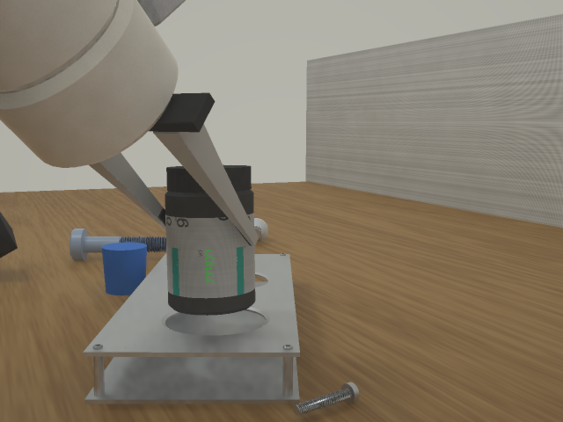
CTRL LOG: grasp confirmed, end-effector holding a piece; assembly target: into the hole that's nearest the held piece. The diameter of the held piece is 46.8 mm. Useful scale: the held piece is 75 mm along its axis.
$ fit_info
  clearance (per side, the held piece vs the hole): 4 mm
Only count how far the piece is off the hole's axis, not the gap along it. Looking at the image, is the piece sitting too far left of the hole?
Yes
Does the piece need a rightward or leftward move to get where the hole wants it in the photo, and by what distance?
Rightward, 2 mm
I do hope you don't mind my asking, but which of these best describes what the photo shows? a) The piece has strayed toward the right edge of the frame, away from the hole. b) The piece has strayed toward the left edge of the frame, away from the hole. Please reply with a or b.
b
